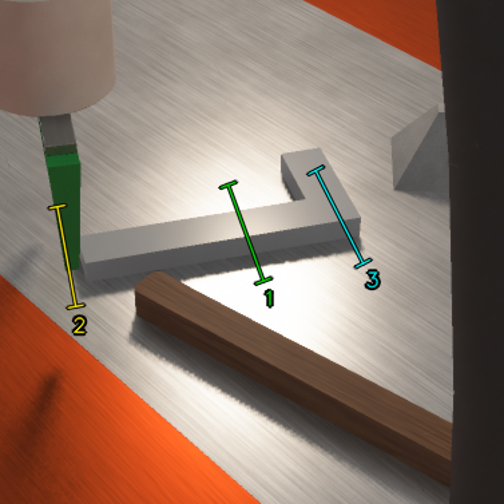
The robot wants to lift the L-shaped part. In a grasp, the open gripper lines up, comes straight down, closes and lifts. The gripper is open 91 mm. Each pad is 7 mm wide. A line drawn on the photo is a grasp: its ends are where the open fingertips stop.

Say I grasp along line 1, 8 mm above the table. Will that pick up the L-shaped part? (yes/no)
yes
